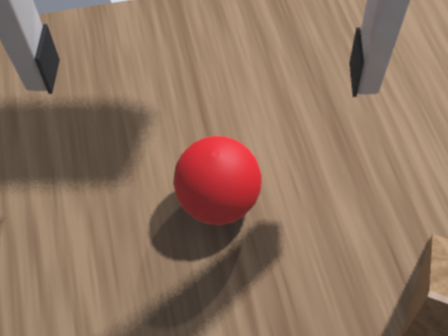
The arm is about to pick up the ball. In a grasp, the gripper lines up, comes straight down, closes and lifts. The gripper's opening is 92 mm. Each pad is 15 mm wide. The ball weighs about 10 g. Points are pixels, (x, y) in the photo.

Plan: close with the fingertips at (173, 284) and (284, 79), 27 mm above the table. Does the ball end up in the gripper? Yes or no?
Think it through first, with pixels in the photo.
Way in: clear.
The fingers overlap it by 4 mm from their tips.
They meet a corner or a slope.
That's too steep for friction to hold.
Answer: No
